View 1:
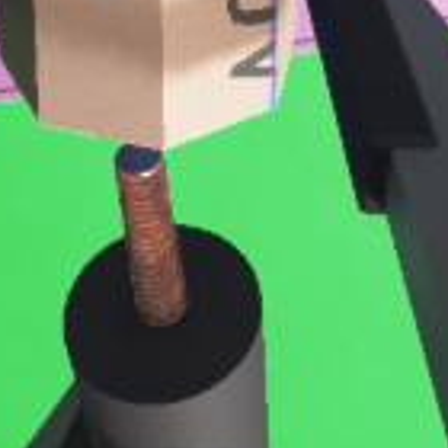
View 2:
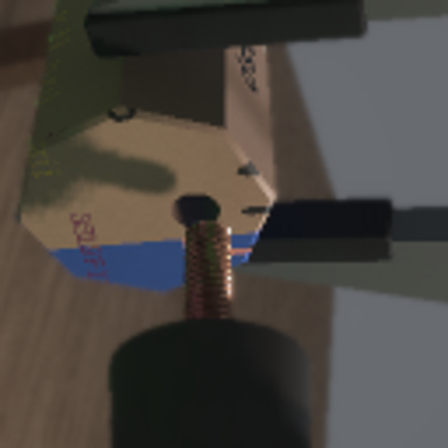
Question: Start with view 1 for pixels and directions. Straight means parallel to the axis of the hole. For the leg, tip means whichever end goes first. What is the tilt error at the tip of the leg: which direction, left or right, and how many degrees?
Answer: Left, 6.9°
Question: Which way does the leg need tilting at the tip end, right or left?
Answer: Right
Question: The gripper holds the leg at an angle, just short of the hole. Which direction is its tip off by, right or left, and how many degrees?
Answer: Left, 6.9 degrees
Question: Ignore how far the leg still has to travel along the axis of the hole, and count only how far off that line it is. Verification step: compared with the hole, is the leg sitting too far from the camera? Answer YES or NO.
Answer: NO
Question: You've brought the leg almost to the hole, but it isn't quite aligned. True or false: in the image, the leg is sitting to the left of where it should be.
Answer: True
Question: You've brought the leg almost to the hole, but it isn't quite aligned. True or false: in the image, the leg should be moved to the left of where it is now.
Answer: False
